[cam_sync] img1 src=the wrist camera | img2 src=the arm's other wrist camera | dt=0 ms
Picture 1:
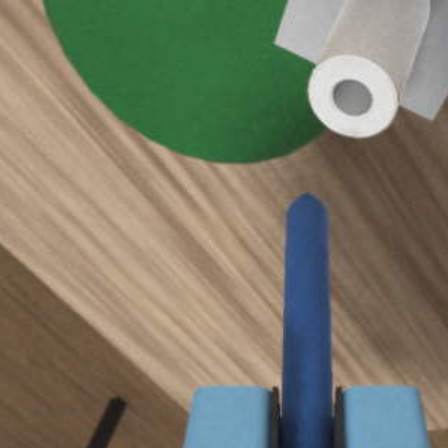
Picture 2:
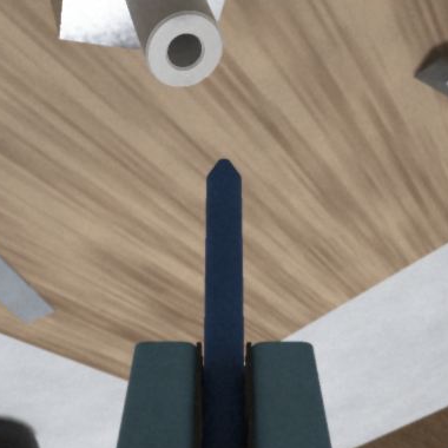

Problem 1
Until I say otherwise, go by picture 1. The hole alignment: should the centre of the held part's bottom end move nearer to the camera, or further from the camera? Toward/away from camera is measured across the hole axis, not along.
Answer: Further
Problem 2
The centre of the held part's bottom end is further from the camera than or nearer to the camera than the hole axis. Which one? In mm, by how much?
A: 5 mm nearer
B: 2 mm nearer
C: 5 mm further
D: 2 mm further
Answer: B
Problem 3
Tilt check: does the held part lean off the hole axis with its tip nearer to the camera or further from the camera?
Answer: Further
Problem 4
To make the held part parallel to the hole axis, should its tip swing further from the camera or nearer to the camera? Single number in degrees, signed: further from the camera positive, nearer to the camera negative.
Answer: -9
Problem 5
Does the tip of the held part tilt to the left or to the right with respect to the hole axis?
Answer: Left
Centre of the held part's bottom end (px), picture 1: (307, 199)
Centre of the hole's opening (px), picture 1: (351, 100)
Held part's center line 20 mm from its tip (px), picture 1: (307, 323)
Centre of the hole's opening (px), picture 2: (185, 52)
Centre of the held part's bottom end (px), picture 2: (224, 163)
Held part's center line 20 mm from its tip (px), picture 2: (224, 283)
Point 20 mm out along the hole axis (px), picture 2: (219, 138)
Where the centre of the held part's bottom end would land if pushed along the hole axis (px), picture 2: (185, 65)
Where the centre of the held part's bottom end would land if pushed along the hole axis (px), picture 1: (353, 85)
